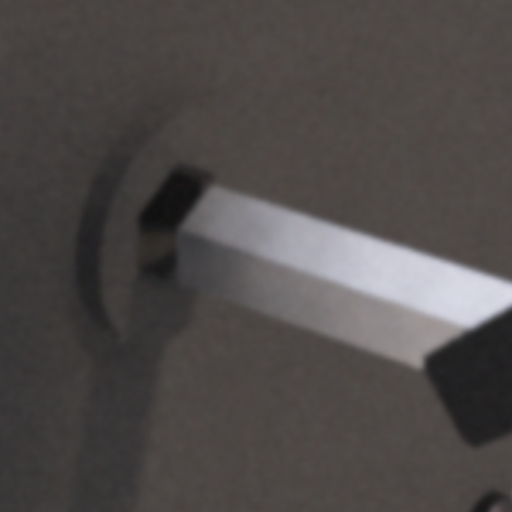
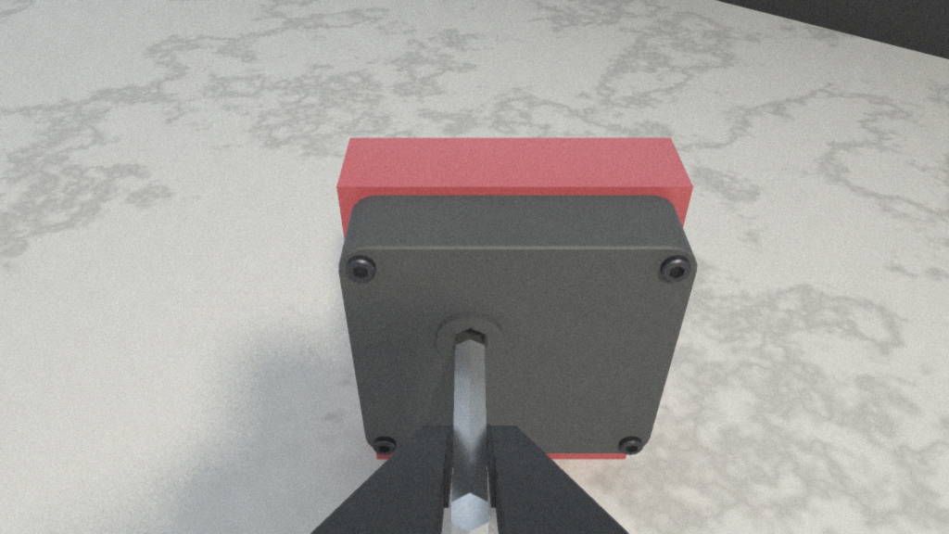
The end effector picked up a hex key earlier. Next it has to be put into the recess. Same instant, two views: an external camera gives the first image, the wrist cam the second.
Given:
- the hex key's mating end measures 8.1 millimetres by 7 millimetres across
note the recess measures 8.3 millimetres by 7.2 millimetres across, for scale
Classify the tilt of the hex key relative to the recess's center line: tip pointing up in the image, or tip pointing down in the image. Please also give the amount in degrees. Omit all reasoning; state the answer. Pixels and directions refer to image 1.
0°
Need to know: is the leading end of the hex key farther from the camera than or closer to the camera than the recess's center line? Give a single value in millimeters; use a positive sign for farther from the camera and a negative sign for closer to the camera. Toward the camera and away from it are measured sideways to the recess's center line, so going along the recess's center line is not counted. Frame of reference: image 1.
-0.1
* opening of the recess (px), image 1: (176, 227)
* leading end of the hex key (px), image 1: (204, 237)
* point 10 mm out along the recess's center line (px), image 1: (294, 267)
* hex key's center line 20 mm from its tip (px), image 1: (447, 320)
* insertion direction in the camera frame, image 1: [-0.75, -0.34, 0.57]
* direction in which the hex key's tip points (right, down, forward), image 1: [-0.75, -0.34, 0.57]
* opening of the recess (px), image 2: (470, 342)
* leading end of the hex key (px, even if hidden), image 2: (469, 349)
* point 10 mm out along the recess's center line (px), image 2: (470, 373)
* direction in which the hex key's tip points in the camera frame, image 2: [0.00, -0.64, 0.77]
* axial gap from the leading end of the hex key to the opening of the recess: 2.4 mm
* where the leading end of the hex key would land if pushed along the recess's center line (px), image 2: (469, 342)
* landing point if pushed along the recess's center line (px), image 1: (175, 227)
